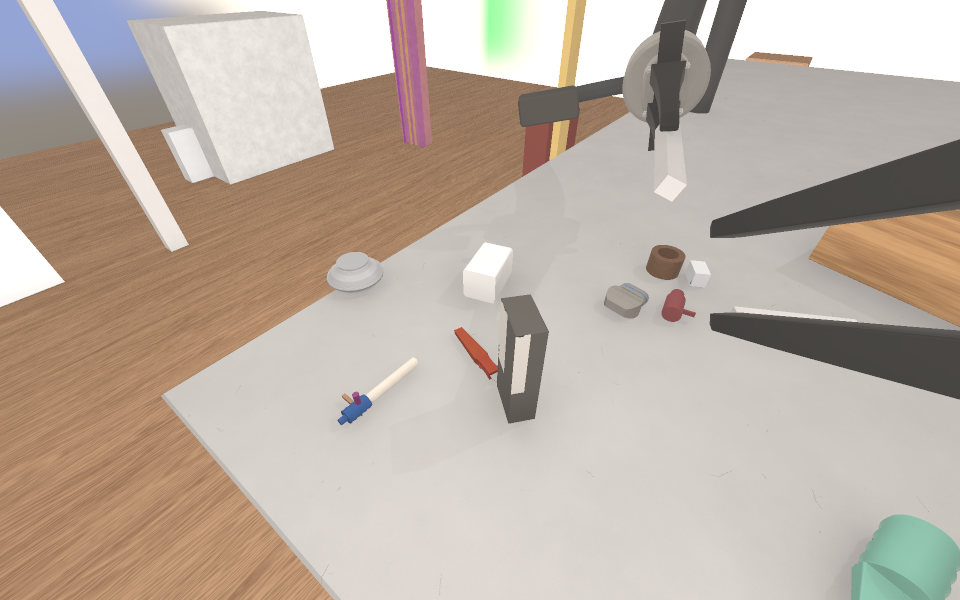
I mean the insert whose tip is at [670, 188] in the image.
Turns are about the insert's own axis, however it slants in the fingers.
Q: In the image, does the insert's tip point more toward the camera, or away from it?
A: Toward
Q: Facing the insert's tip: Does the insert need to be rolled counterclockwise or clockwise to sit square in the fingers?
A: Counterclockwise
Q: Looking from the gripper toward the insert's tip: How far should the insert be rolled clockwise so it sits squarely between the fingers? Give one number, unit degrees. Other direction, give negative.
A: +31
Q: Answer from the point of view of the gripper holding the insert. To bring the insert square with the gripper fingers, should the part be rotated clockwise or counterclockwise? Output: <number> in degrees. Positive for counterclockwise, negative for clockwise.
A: -31
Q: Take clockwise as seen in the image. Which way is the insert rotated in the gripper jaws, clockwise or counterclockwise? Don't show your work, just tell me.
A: Clockwise
